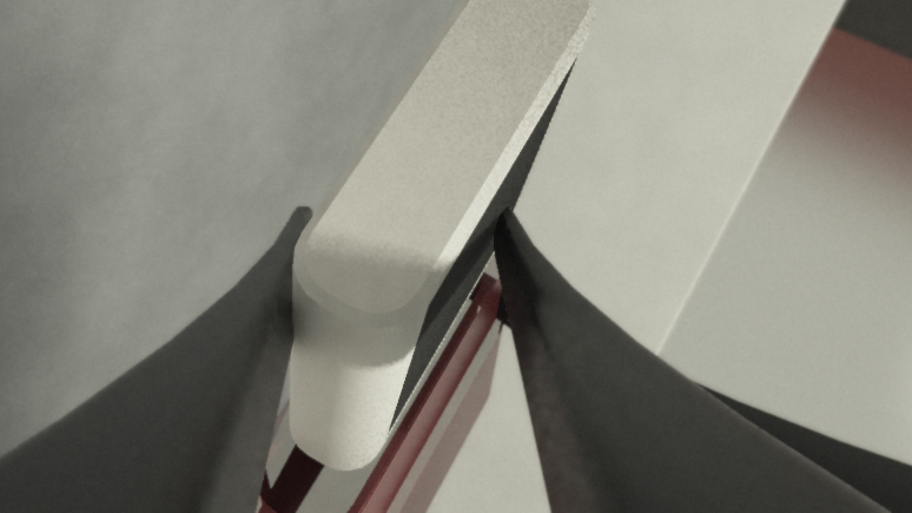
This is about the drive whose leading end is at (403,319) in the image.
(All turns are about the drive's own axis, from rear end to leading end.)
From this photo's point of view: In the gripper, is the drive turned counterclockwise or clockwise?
Clockwise
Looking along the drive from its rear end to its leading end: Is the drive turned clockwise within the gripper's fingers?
Yes
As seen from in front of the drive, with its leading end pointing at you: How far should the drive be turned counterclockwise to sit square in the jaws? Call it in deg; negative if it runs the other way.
-29
